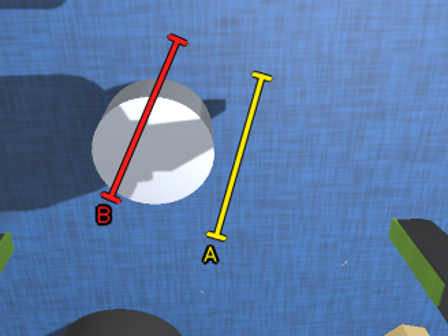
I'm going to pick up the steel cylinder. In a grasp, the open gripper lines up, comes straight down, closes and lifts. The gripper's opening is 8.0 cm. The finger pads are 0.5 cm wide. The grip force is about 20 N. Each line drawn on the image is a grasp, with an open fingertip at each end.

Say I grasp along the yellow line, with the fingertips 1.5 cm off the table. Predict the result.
The fingers miss it, and close on air.
